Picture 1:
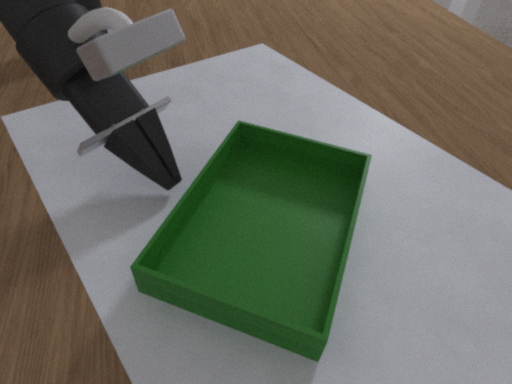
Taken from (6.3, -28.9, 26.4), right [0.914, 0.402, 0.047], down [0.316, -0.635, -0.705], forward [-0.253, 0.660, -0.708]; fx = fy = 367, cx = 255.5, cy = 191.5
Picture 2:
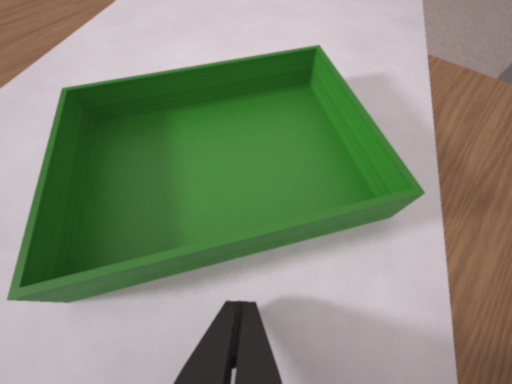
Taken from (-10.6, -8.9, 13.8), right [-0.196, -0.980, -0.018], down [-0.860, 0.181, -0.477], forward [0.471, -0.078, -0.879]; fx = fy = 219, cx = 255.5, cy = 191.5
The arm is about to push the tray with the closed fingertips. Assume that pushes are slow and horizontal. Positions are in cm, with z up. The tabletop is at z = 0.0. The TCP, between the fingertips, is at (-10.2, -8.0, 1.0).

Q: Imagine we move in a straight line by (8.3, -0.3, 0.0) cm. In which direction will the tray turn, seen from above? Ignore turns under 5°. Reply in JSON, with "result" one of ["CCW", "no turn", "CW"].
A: {"result": "no turn"}
